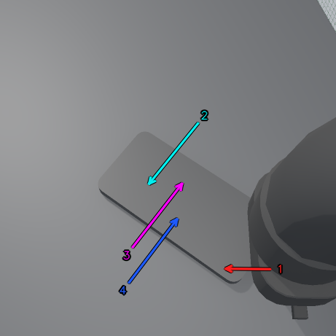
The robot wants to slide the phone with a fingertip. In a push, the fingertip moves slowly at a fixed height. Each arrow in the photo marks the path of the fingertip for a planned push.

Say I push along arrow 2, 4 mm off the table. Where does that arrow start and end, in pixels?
From (198, 123) to (149, 183)

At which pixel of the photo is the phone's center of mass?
(186, 203)

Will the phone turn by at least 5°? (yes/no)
yes
